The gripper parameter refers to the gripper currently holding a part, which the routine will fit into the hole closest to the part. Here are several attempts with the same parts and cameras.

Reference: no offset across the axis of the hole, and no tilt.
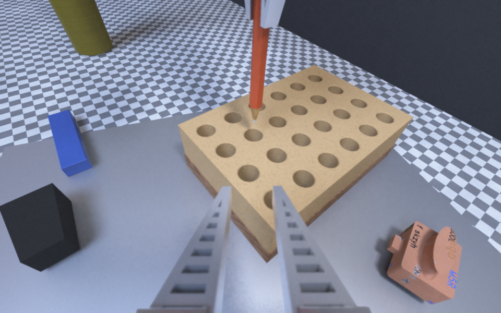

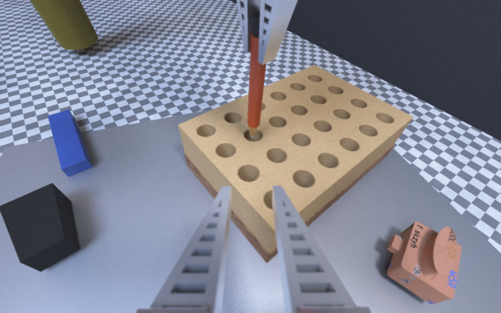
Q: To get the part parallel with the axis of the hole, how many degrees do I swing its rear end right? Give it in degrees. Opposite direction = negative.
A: 0
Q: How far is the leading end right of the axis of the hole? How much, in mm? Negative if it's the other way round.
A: -0.9
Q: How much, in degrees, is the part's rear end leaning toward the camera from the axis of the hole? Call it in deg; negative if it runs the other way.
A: 6
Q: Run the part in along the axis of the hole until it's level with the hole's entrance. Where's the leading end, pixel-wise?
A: [252, 138]

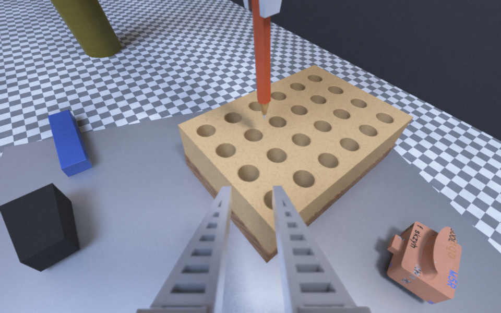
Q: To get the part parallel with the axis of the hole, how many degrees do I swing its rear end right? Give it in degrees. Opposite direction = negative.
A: 6
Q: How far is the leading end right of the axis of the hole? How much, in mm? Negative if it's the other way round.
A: 8.1
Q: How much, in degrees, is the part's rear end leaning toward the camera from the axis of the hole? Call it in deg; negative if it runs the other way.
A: 4
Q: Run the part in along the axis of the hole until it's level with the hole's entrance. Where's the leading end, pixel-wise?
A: [262, 138]

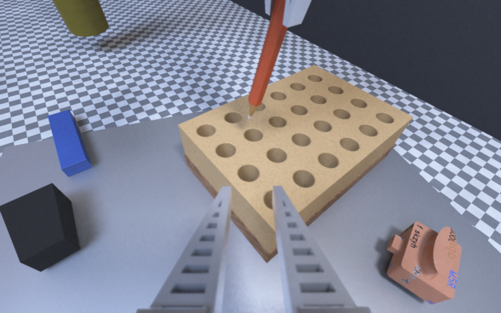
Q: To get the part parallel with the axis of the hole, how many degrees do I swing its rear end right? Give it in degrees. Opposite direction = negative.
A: -11
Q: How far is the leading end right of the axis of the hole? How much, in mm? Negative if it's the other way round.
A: -4.7
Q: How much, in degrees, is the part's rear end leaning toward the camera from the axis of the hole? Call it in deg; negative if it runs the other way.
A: 4
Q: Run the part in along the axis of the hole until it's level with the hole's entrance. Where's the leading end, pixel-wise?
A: [248, 138]

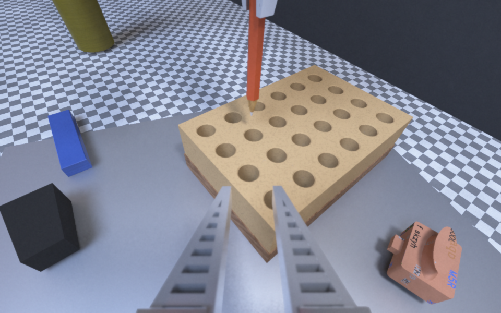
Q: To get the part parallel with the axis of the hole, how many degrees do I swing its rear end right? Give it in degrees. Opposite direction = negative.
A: 0
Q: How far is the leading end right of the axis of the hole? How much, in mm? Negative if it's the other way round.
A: -2.9
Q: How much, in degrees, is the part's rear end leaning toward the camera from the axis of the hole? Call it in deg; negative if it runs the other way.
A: 0
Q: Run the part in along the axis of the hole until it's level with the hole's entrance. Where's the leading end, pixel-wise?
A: [250, 130]

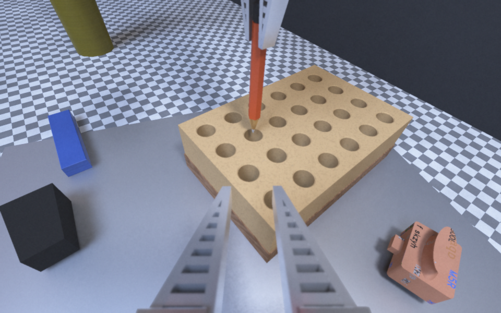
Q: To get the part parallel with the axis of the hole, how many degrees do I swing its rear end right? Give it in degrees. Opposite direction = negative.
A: 0
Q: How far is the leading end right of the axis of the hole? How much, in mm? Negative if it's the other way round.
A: -0.5
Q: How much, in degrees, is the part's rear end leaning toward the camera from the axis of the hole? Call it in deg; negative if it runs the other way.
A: 0
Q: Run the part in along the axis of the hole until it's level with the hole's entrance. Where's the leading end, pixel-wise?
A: [253, 132]

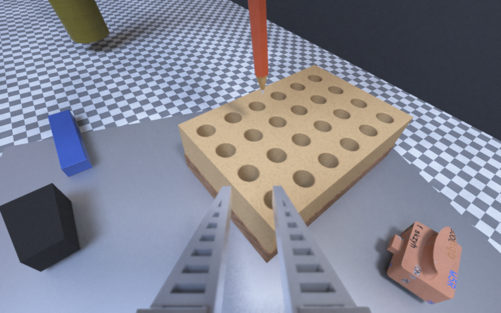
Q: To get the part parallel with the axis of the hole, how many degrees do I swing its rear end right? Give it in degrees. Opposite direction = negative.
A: 7
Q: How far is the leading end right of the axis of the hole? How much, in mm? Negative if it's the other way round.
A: 5.0
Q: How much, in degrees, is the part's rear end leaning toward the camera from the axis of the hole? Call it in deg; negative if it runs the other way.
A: 7
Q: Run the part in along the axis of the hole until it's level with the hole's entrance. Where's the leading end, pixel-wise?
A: [259, 131]
